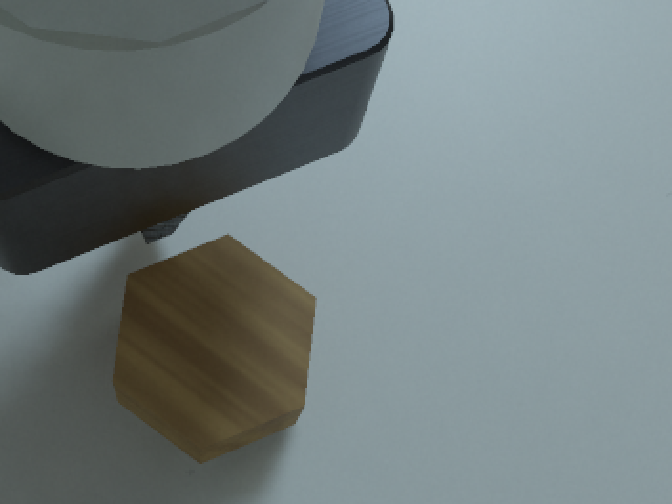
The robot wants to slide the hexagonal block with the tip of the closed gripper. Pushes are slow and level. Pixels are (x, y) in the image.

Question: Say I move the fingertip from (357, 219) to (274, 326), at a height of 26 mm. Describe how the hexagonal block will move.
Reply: It slides, and turns clockwise by about 15° (seen from above).
